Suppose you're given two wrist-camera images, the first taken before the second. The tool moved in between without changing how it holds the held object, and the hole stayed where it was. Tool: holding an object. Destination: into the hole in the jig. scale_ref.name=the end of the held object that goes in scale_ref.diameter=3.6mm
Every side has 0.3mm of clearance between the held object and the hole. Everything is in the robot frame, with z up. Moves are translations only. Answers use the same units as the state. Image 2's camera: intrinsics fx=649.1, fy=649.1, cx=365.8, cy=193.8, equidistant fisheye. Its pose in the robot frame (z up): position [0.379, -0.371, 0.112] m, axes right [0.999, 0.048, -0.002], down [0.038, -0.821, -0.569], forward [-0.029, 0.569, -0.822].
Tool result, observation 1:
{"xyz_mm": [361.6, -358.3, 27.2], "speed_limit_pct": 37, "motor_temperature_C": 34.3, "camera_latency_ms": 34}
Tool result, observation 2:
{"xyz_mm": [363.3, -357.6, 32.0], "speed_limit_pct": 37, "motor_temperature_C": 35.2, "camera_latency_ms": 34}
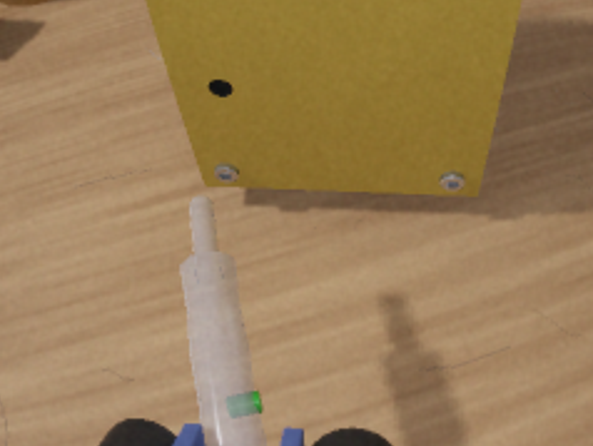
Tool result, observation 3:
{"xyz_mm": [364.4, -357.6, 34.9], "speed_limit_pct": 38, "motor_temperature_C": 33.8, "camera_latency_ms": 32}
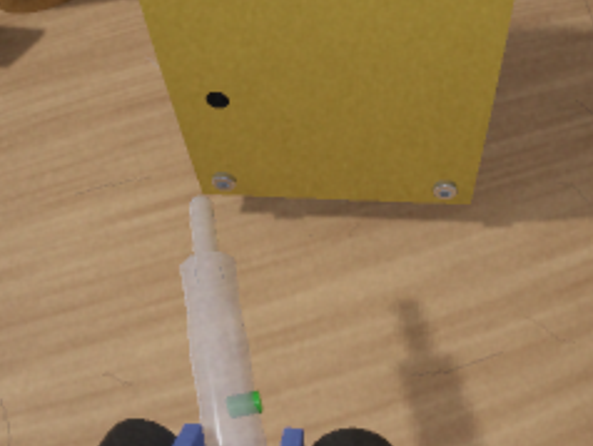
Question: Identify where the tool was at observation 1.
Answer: [361.6, -358.3, 27.2]
